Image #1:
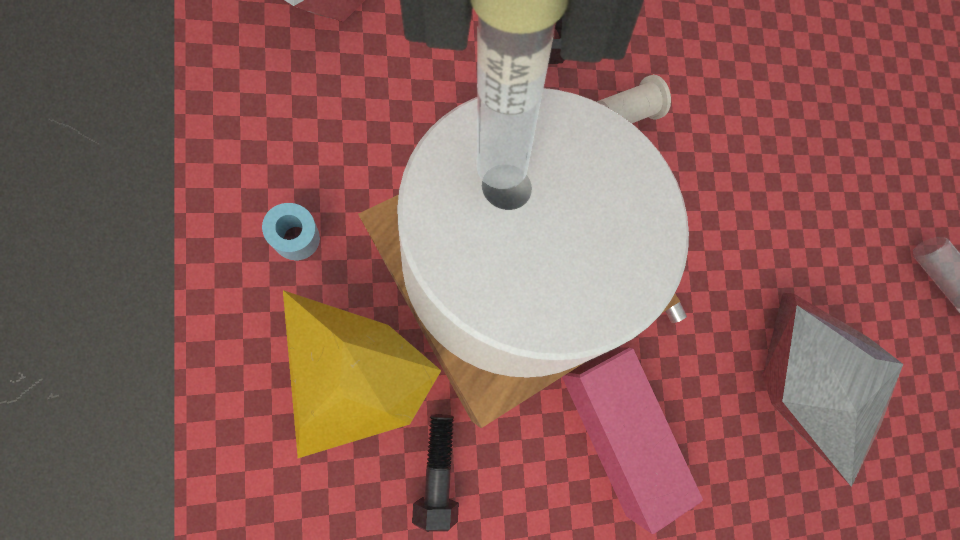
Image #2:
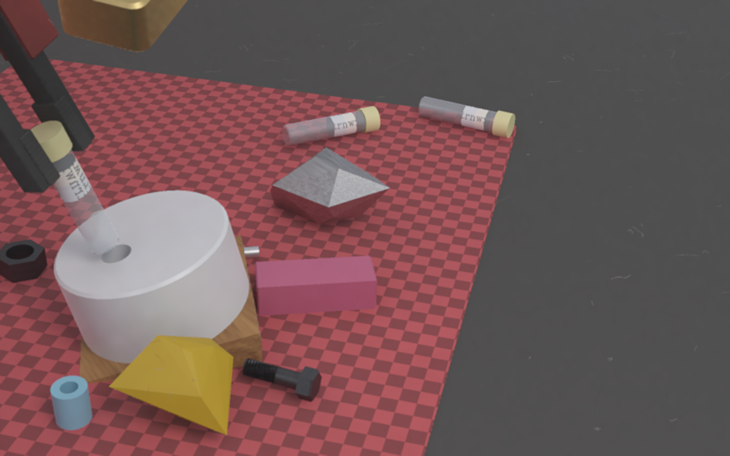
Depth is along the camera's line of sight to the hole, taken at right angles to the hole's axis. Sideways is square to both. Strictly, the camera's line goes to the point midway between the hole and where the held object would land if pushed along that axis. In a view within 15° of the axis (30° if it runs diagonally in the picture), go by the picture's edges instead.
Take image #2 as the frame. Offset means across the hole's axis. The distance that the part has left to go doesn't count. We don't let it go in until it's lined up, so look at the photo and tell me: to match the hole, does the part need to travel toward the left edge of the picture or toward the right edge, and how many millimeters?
Toward the right edge, 3.6 mm
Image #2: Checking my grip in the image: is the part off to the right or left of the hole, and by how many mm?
Left, 3.6 mm
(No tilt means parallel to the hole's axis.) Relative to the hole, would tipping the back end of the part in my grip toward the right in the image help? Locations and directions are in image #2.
Yes
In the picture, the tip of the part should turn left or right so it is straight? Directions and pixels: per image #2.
left
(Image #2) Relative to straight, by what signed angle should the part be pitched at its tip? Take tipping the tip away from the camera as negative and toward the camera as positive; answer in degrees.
+3.4°
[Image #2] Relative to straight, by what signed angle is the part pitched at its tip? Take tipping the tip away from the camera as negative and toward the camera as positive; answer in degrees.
-3.4°
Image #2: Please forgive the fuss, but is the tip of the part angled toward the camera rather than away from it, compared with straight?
No
